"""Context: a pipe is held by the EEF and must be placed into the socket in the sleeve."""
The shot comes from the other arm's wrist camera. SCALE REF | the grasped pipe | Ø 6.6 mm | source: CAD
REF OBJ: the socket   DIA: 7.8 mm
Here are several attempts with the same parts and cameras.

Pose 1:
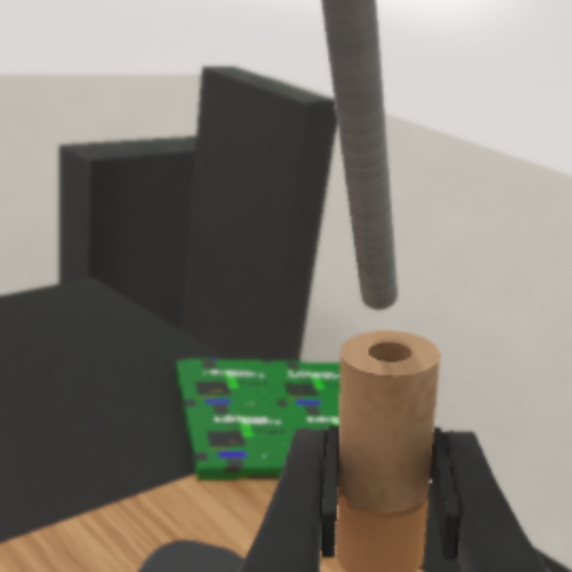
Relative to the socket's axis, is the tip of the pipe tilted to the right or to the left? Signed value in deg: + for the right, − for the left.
+5
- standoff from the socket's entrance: 9.3 mm

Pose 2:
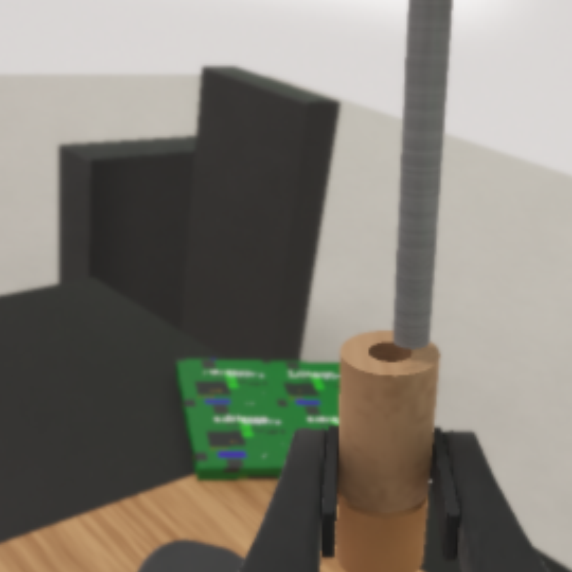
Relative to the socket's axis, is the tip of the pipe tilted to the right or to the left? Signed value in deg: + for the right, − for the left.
0
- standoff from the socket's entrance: 2.0 mm

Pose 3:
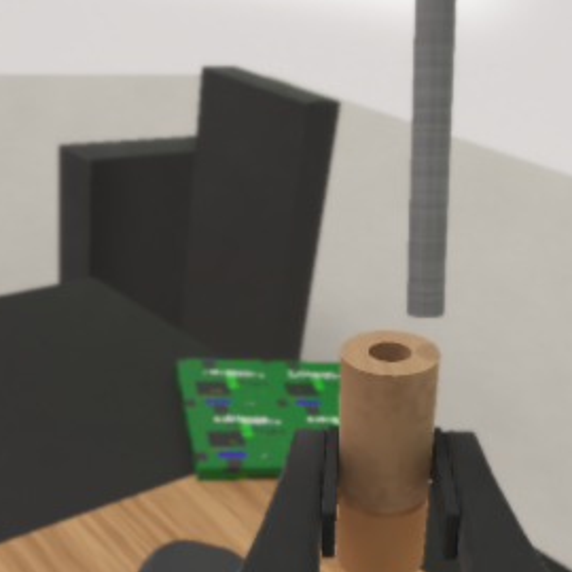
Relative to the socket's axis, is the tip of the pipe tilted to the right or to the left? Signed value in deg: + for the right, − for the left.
+2
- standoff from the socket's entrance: 7.1 mm

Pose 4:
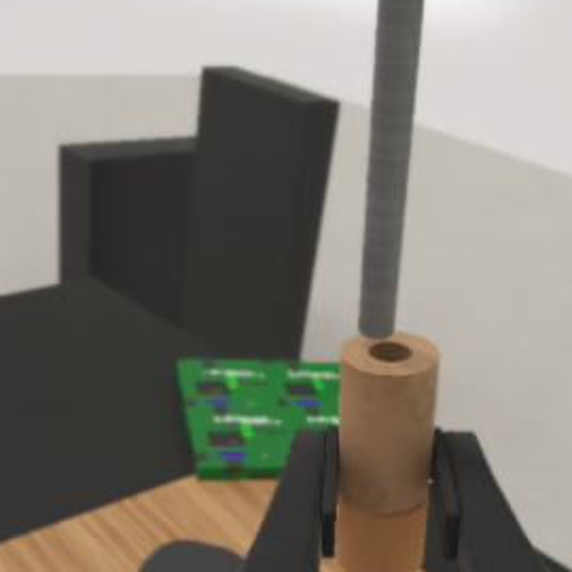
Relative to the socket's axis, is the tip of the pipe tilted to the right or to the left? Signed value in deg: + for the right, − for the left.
-2
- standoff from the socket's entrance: 3.2 mm

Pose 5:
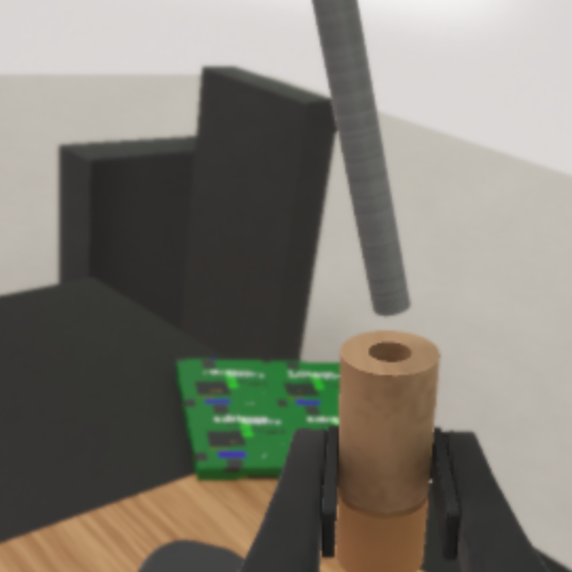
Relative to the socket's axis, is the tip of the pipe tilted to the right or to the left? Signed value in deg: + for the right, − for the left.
+12
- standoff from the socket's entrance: 8.6 mm

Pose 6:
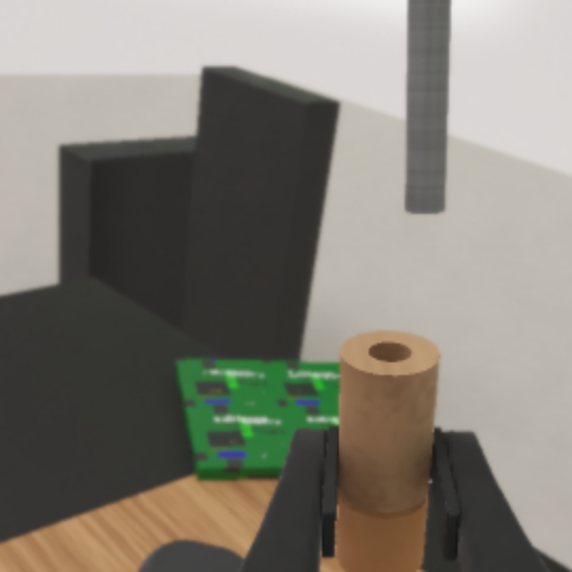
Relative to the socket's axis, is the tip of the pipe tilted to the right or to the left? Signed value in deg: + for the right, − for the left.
+3
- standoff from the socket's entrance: 25.8 mm

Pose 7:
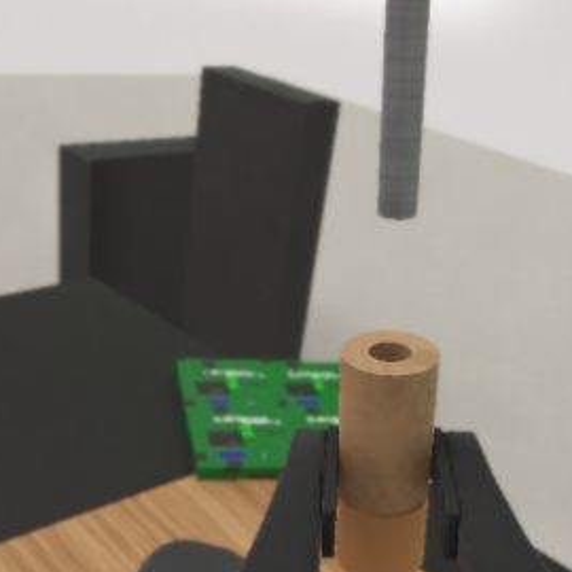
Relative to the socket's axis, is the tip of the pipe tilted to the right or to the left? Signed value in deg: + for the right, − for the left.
0
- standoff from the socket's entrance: 25.0 mm

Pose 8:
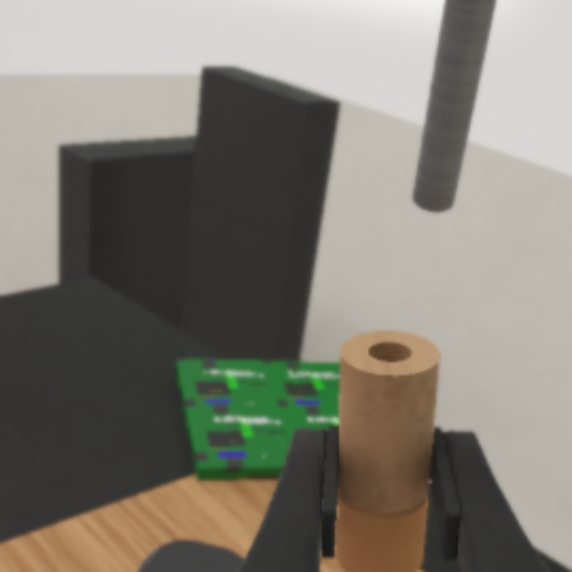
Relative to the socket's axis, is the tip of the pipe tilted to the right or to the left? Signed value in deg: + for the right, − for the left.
-5
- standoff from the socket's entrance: 29.4 mm
